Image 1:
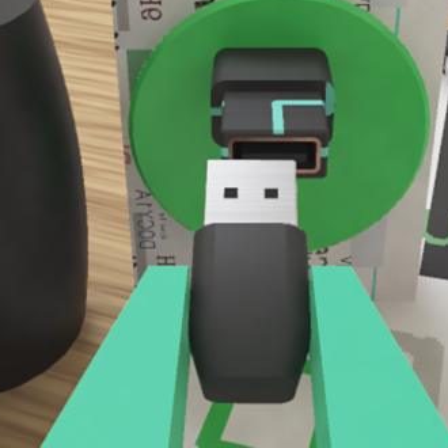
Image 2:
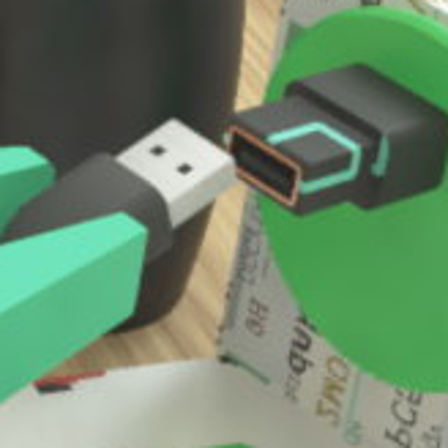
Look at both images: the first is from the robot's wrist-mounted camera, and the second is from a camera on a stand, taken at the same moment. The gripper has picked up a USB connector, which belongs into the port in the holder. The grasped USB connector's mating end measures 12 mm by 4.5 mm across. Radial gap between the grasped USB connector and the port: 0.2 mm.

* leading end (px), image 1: (251, 169)
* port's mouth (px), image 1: (274, 155)
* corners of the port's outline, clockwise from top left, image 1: (232, 141), (317, 141), (315, 169), (232, 169)
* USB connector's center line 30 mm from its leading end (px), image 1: (249, 377)
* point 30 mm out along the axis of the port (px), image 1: (281, 287)
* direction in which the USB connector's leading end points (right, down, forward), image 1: [0.01, -0.76, 0.65]
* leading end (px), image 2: (205, 150)
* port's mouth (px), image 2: (262, 165)
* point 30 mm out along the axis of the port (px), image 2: (93, 216)
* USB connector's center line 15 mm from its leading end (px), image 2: (119, 209)
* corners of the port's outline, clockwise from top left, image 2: (233, 129), (298, 169), (291, 202), (227, 161)
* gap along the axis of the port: 7.7 mm
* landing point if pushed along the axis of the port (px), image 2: (247, 138)
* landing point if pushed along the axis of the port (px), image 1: (251, 141)
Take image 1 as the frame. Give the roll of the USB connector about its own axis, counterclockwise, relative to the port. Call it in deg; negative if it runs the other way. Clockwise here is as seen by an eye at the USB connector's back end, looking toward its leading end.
0
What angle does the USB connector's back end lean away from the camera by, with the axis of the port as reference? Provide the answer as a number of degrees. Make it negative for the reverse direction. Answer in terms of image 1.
+21
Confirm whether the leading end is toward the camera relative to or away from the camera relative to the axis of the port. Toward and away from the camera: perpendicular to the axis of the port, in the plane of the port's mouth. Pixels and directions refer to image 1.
toward
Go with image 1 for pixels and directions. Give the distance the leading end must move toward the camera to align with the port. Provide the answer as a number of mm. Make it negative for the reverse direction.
-2.5
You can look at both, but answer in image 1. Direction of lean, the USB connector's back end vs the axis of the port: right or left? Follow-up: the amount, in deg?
left, 1 deg
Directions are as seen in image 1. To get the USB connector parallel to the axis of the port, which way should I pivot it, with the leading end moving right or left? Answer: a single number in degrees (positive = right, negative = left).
-1
